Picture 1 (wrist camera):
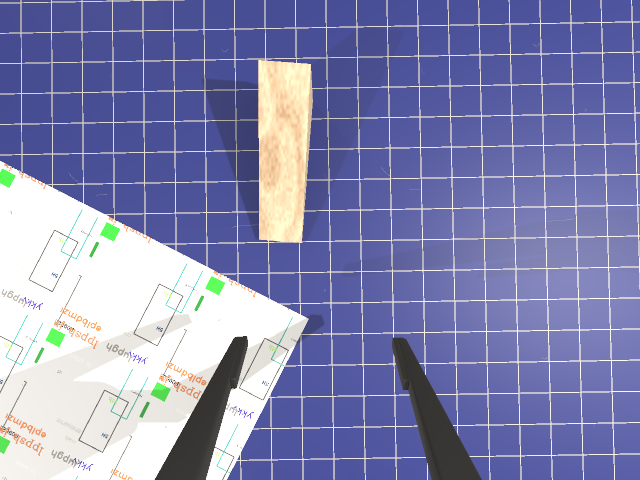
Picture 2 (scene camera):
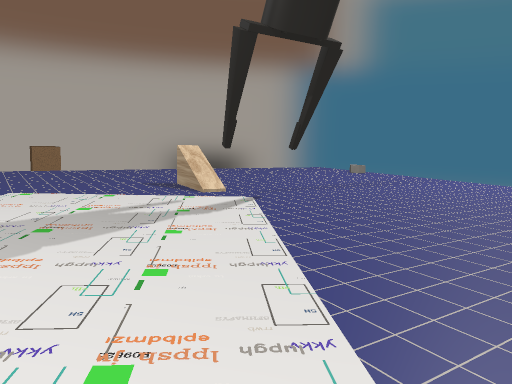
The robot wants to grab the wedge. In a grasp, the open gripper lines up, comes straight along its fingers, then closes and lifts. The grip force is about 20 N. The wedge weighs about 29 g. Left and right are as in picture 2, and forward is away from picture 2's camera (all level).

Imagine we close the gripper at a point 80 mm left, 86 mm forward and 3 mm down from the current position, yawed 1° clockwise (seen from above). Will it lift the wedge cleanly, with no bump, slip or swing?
No
